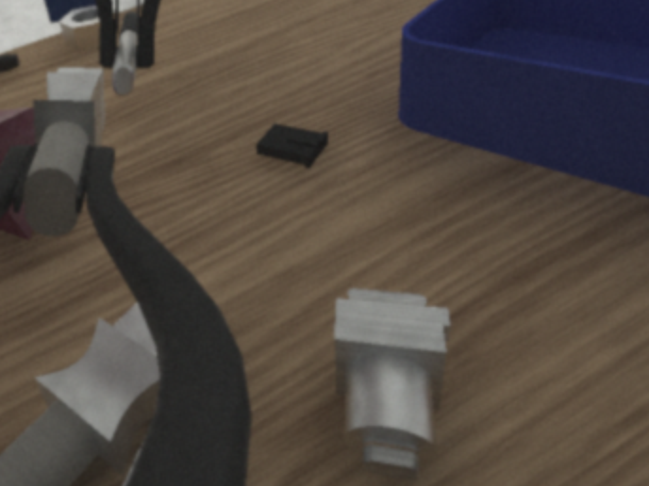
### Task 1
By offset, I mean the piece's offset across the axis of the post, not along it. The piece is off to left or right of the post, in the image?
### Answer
Left

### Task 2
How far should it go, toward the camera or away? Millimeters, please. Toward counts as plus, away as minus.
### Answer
+6 mm

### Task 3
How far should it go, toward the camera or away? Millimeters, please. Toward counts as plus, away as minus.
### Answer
+6 mm

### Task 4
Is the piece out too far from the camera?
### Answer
Yes
